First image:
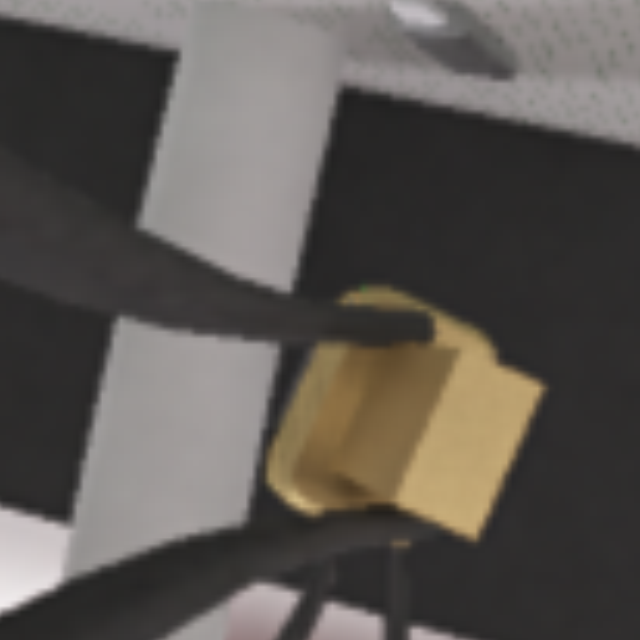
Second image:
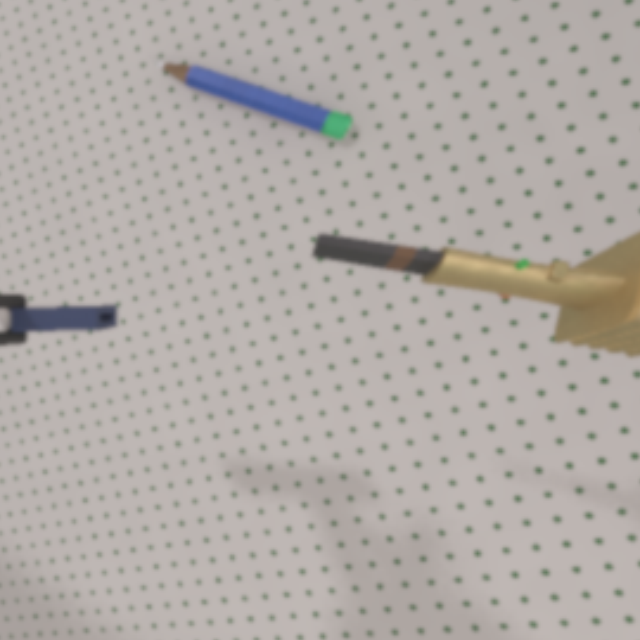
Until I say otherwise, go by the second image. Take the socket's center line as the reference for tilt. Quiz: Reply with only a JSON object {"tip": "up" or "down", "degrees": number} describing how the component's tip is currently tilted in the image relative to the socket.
{"tip": "up", "degrees": 14}
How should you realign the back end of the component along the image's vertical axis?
Tilt it up
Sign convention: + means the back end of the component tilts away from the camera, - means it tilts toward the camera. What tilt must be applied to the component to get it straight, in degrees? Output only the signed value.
+2
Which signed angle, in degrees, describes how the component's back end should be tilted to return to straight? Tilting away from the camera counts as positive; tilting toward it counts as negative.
+2°
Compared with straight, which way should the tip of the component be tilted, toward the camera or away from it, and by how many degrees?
Toward the camera, 2°
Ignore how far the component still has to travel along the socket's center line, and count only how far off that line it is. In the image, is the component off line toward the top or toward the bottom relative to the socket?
Toward the top
